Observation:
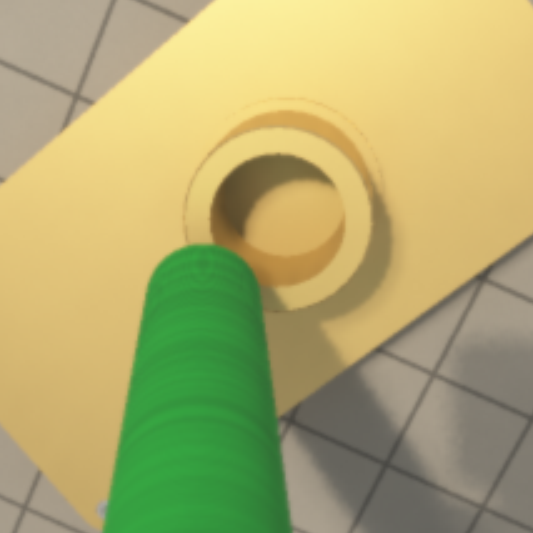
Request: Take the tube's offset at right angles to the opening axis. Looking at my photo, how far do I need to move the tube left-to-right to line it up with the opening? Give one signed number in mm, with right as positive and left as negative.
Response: +10.7 mm

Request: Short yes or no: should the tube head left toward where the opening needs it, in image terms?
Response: No

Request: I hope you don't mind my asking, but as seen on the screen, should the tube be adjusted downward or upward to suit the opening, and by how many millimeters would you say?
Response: Upward, 10.7 mm

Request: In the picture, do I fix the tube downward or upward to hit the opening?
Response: Fix it upward in the picture.

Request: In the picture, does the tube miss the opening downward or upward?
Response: It misses downward in the picture.

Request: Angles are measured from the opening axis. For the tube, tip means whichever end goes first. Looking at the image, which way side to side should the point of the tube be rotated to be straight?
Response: Right

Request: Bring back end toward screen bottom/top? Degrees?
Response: Toward screen top, 3°

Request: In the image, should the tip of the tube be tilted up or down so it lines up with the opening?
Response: down
